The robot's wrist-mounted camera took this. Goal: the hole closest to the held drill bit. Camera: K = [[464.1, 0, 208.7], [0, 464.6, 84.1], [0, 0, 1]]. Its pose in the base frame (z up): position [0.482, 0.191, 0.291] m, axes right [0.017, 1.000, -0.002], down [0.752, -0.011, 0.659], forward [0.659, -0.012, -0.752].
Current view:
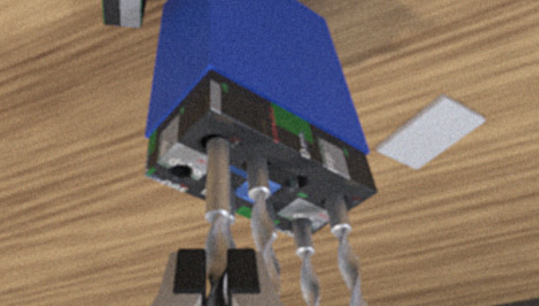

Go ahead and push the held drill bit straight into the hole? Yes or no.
No. Move the held drill bit 2.2 mm to the left and 1.6 mm further from the camera. Then push it straight in.
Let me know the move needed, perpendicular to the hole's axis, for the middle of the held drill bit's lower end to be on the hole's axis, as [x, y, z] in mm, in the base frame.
[1.6, -2.2, 0.0]
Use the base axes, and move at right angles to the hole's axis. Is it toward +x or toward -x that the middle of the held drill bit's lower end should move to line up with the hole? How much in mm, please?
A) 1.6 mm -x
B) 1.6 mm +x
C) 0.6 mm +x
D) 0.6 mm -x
B
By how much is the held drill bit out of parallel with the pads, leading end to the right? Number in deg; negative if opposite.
1
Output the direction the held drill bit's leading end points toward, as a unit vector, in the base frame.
[0.02, 0.02, -1.00]
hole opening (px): (212, 143)
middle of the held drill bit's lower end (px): (218, 143)
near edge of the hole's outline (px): (212, 135)
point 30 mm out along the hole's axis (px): (212, 211)
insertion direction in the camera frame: [0.00, -0.66, 0.75]
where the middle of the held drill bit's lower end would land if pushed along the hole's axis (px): (218, 141)
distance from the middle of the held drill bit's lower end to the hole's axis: 2.7 mm
